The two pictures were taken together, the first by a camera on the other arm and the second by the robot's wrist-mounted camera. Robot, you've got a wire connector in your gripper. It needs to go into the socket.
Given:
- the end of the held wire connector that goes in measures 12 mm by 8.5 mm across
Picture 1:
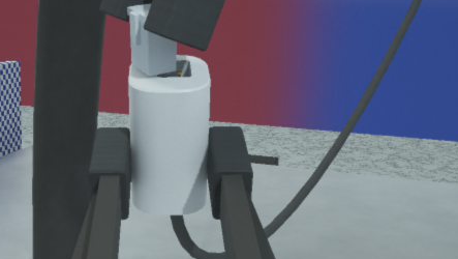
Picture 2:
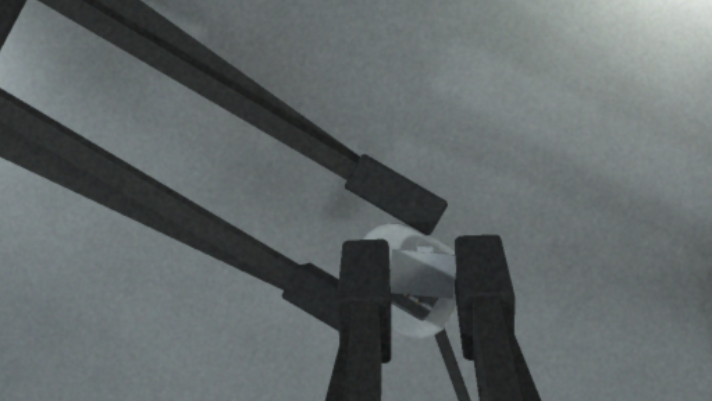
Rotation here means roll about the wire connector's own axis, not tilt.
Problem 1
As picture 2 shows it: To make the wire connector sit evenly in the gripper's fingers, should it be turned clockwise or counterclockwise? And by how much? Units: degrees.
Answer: Counterclockwise, 8°

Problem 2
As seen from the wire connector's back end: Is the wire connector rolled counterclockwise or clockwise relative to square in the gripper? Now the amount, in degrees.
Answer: Clockwise, 8°
